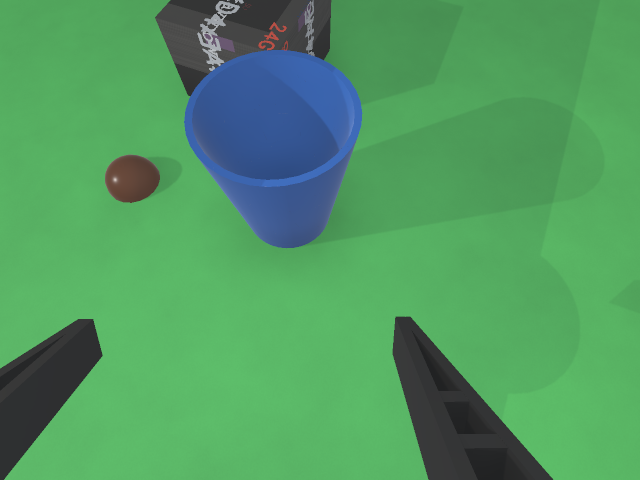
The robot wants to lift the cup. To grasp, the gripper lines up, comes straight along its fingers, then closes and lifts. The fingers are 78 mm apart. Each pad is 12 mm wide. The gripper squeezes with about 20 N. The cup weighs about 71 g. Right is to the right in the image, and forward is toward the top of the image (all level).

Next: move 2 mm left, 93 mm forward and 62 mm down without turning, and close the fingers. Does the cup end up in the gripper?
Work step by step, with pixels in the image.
Open fingertips: (203, 175) and (352, 175)
Their height above the table: 63 mm
Way in: clear.
The fingers overlap it by 41 mm from their tips.
Width at the pads: 70 mm
Once gripped, the pads press on it about 20° from head-on.
Weight: about 71 g
Center of mass: (283, 173)
The pads can hold that.
Answer: Yes

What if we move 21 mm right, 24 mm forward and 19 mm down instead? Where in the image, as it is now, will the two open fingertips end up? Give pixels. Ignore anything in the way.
(210, 275) and (440, 274)

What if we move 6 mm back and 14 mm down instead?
(119, 365) and (386, 363)

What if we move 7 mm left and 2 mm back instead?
(68, 347) and (368, 344)

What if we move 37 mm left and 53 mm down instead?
(78, 359) and (276, 358)
